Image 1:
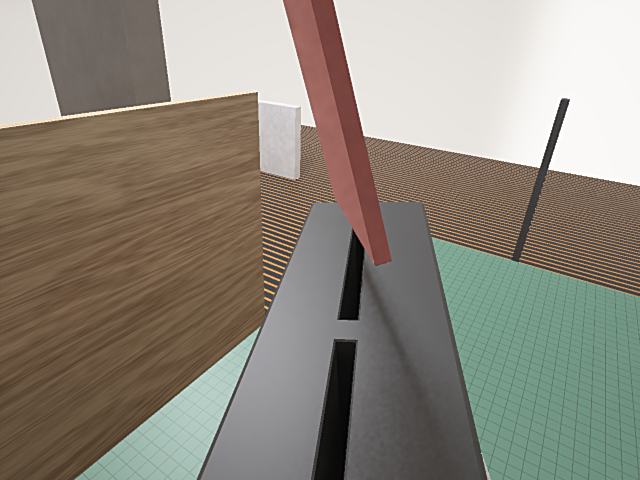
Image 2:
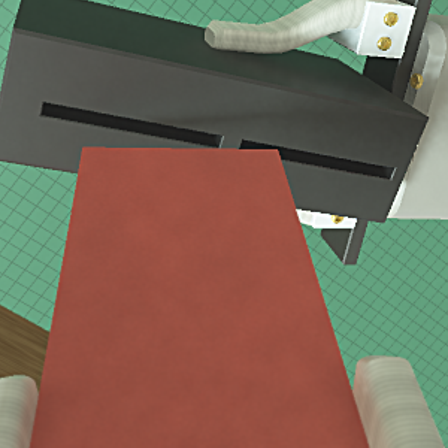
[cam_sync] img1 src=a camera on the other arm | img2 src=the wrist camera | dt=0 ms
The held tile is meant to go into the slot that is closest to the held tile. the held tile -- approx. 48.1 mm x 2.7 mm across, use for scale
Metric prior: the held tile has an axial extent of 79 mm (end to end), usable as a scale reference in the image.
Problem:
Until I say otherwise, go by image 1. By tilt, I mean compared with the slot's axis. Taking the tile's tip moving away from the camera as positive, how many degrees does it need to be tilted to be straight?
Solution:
7°
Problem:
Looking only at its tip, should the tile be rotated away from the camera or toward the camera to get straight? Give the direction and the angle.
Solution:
Away from the camera, 7°
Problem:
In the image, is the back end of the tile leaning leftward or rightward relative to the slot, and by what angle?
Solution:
Leftward, 12°
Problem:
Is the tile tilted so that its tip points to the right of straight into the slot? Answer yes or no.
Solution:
yes
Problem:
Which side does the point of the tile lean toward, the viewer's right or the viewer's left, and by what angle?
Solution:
The viewer's right, 12°
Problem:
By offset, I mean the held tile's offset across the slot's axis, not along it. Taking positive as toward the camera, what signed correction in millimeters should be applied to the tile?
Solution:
-9.8 mm
